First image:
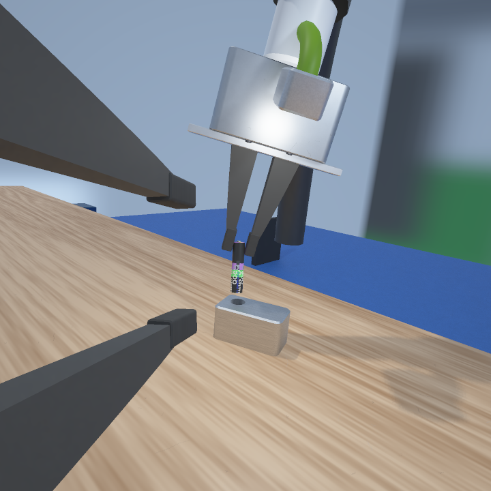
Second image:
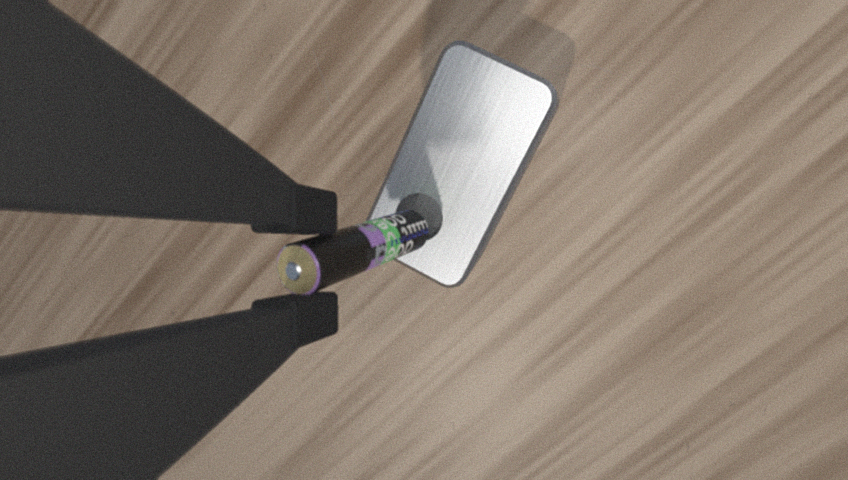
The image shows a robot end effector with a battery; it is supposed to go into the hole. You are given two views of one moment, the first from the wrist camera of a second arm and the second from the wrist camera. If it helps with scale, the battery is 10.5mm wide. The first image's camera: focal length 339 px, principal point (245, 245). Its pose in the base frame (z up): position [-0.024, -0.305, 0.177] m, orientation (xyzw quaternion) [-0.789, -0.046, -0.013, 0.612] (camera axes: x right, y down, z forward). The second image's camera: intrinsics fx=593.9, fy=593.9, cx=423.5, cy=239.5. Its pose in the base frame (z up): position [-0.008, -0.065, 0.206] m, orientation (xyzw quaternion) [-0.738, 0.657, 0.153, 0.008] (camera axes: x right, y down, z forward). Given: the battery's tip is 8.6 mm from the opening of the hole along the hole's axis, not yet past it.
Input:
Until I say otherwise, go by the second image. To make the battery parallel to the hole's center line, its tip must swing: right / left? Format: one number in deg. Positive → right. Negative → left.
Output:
-14.6
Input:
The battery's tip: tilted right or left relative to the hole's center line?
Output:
right
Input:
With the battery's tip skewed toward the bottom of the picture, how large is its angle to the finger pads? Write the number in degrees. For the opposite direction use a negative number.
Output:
-11.0
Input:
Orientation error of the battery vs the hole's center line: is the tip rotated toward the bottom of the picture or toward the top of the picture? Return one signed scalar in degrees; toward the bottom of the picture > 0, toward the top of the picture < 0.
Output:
-0.8
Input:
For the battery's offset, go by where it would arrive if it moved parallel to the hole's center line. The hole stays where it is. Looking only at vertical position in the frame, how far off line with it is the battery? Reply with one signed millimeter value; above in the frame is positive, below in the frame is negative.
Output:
-2 mm
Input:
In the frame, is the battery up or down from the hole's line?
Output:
It's down from the line in the frame.
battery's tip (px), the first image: (236, 292)
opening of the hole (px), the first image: (237, 301)
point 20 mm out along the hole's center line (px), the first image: (239, 280)
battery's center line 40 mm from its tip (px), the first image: (238, 246)
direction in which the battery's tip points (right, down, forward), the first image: [-0.05, 1.00, 0.00]
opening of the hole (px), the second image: (418, 217)
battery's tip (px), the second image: (410, 230)
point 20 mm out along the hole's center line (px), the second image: (397, 230)
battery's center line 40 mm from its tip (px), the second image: (309, 265)
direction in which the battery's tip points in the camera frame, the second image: [0.47, -0.19, 0.86]
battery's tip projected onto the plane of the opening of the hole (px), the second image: (419, 224)
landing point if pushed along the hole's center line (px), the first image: (235, 301)
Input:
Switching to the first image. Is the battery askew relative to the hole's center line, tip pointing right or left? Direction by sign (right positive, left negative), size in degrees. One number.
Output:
1.4
